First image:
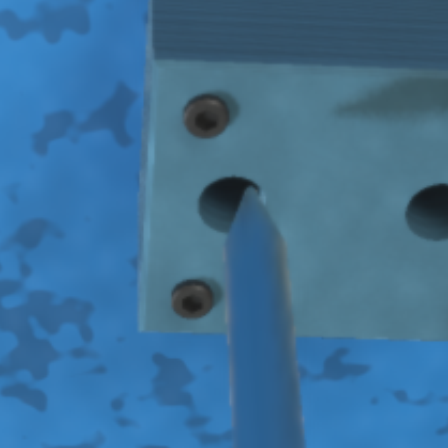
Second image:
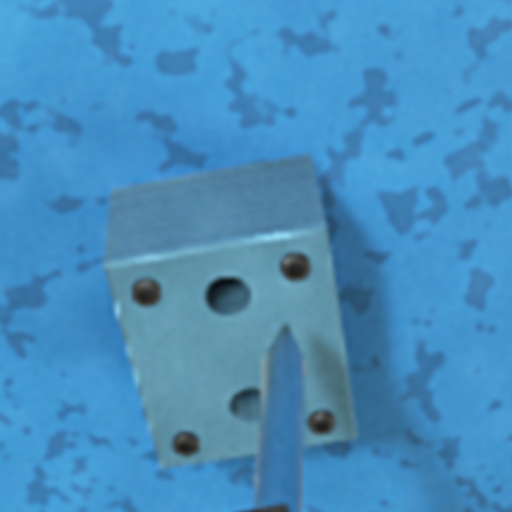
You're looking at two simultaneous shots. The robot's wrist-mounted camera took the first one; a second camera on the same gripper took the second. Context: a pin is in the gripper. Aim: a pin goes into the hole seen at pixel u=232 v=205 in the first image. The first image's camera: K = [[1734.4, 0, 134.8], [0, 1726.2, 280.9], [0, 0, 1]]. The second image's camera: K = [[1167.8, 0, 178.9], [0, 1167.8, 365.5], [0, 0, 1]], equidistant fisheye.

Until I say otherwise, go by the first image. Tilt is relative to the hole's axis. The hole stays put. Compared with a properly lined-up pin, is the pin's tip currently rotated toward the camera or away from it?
The tip is rotated 6° toward the camera.
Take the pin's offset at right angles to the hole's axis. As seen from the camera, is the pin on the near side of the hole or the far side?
near
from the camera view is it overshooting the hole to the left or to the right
to the right
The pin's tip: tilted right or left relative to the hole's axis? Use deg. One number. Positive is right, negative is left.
1
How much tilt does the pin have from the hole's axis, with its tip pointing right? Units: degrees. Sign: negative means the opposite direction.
1
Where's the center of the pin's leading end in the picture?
[250, 190]
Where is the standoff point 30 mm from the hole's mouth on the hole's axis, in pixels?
[247, 392]
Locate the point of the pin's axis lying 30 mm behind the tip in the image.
[267, 417]
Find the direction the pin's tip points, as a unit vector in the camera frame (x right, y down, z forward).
[0.00, -0.67, 0.75]
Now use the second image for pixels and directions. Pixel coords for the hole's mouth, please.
[227, 296]
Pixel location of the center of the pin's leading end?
[285, 326]
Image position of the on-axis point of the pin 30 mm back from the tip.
[279, 465]
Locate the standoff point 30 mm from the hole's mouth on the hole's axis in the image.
[235, 420]
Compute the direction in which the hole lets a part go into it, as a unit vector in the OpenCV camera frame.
[0.00, -0.59, 0.81]
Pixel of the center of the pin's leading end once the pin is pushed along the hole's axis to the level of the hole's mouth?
[281, 291]
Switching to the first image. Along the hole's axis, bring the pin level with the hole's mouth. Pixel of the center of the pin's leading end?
[245, 139]
